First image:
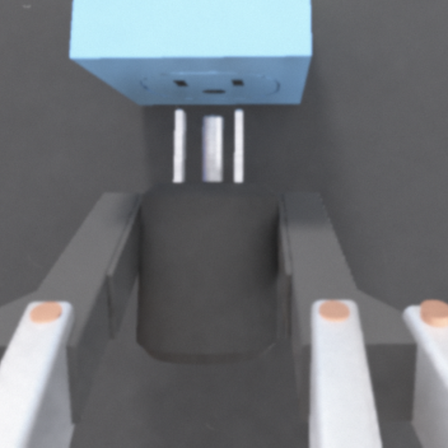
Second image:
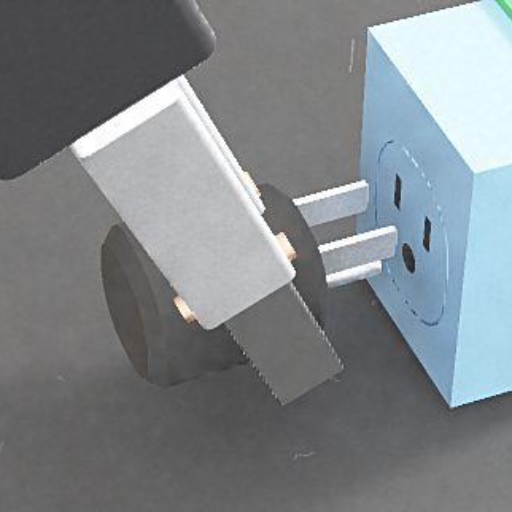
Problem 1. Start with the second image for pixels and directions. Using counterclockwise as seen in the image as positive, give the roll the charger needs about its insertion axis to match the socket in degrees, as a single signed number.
3

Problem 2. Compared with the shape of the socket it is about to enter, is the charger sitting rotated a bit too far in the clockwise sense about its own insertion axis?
Yes

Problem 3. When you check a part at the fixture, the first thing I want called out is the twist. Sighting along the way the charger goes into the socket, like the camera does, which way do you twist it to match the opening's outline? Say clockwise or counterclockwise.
counterclockwise

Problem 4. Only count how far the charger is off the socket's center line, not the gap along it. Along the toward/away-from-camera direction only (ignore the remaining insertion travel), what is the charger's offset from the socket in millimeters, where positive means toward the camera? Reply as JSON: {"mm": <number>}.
{"mm": 1.0}

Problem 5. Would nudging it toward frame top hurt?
Yes

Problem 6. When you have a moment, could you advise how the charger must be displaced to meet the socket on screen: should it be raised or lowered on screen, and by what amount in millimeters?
Lowered, 0.8 mm

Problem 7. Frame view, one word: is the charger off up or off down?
up
